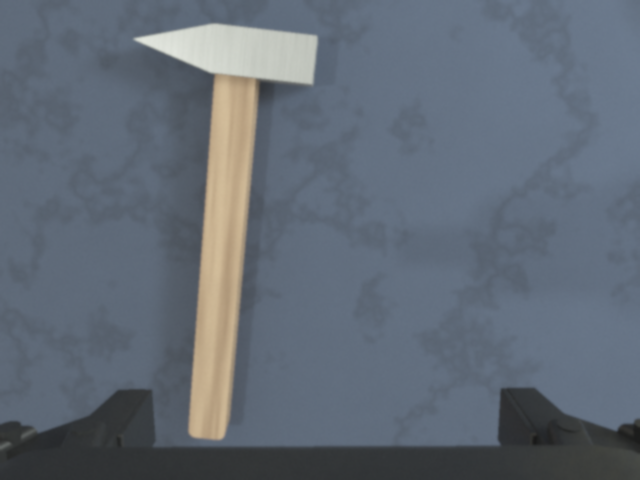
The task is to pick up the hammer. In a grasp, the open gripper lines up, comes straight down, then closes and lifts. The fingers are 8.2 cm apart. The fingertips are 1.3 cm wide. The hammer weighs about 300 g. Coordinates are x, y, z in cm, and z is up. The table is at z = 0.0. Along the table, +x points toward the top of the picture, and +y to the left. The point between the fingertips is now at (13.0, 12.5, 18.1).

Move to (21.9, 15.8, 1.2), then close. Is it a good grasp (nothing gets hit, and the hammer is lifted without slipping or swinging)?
Yes

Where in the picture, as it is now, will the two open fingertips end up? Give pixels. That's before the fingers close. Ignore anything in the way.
(176, 82) and (341, 81)

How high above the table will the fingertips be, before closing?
1.2 cm
